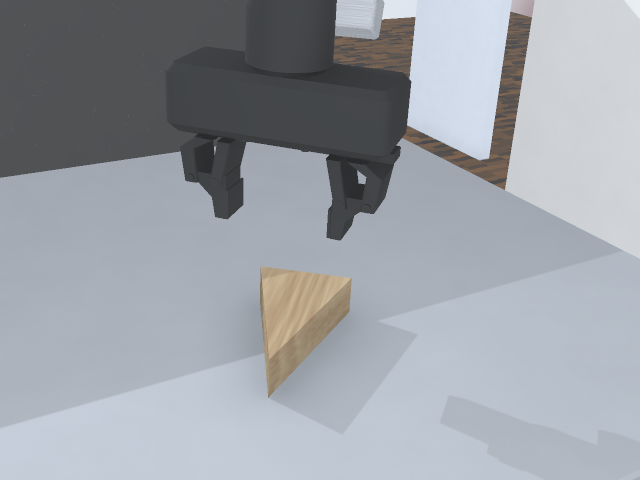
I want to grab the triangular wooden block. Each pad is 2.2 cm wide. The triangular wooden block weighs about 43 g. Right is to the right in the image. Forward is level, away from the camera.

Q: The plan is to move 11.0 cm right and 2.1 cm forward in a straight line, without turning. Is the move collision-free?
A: Yes
